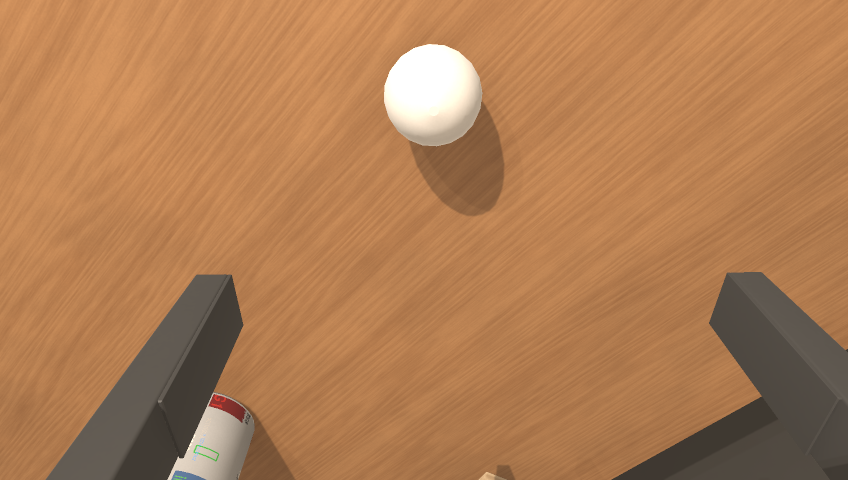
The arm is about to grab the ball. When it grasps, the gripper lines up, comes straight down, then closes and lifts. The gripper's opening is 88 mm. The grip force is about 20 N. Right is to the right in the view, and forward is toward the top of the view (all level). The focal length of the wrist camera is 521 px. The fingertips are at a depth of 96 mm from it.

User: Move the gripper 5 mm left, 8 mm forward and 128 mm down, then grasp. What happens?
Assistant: It's held firmly, and lifts cleanly.

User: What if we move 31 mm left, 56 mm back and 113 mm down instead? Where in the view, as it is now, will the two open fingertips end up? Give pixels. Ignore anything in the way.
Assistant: [270, 242] and [477, 241]

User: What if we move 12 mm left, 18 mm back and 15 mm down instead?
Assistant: [219, 322] and [608, 320]

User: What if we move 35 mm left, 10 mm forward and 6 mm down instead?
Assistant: [46, 234] and [526, 232]
